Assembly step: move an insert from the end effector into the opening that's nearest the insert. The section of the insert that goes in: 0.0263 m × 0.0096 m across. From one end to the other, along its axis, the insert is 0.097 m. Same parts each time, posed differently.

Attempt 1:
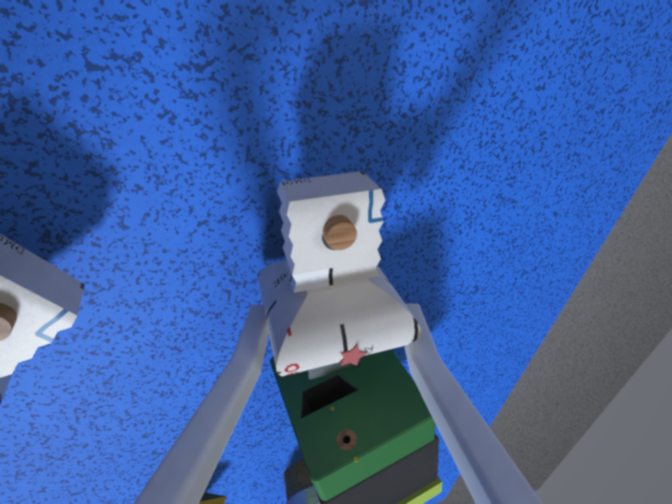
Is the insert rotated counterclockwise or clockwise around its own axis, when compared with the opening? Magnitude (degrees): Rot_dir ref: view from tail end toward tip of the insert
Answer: clockwise, 6°
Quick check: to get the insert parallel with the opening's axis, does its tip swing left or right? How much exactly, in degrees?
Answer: right, 9°
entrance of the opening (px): (325,393)
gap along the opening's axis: 18 mm

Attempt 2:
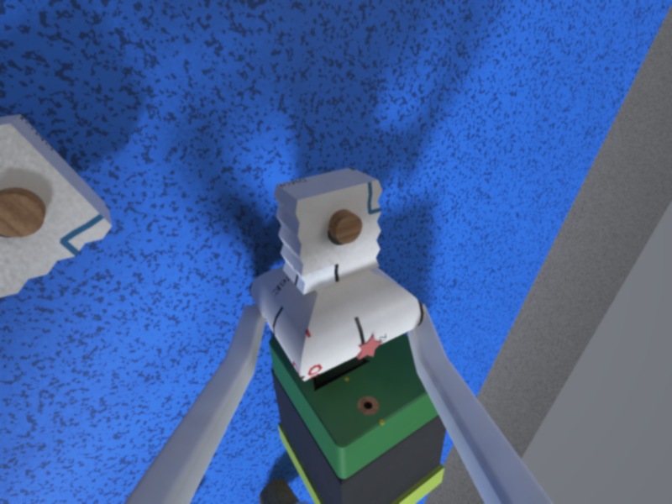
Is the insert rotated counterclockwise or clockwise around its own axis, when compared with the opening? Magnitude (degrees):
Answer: clockwise, 2°
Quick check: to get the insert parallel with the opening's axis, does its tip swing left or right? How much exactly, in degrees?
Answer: right, 1°
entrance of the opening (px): (335,366)
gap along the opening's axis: 0 mm

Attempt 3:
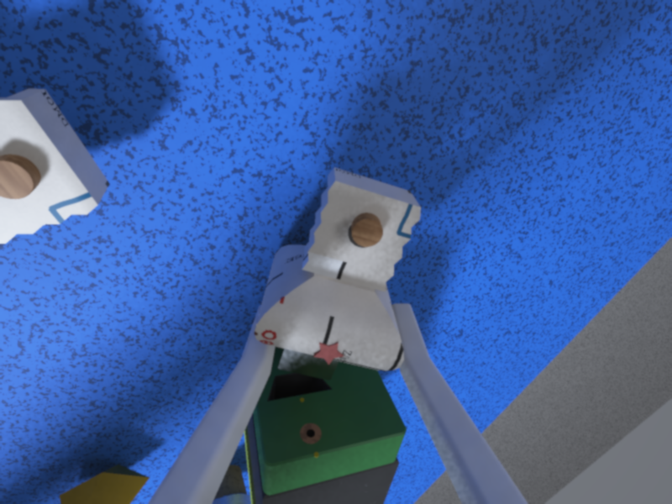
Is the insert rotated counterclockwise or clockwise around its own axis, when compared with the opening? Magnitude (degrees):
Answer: clockwise, 17°
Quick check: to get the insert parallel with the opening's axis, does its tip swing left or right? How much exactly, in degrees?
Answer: right, 11°
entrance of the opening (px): (297,383)
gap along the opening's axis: 10 mm

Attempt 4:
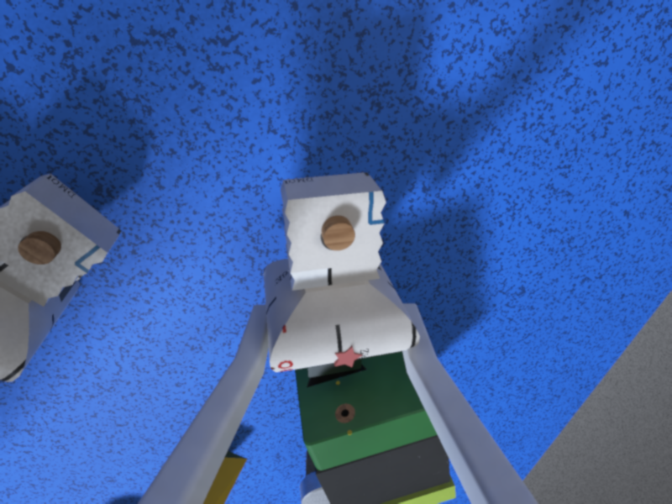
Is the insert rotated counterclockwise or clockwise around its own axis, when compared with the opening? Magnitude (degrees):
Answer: counterclockwise, 1°
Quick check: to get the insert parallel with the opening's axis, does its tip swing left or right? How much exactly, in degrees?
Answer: right, 11°
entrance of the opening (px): (334,368)
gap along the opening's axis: 10 mm

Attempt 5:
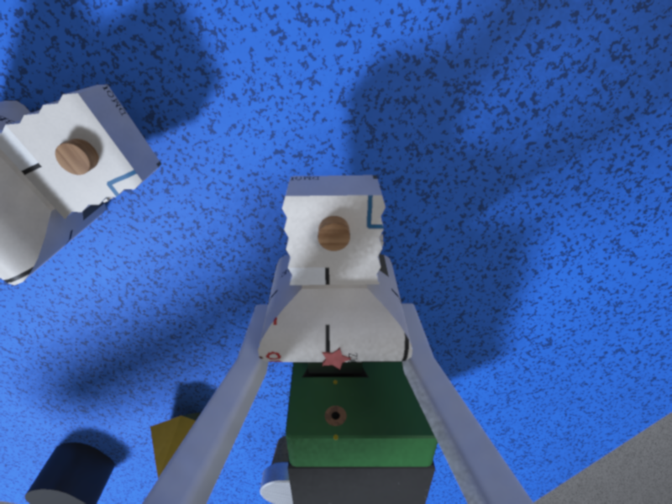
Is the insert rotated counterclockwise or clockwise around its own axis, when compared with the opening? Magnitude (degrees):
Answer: 0°
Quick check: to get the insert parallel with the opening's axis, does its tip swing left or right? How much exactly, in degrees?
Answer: 0°
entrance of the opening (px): (335,365)
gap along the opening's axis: 0 mm

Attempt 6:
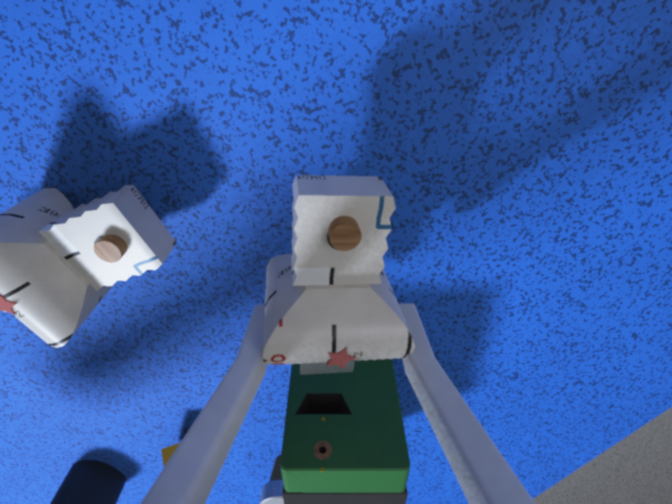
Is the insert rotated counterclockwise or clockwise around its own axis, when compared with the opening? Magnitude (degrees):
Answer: counterclockwise, 7°
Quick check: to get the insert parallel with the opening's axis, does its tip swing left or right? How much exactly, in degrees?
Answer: right, 5°
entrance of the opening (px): (323,403)
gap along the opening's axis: 42 mm
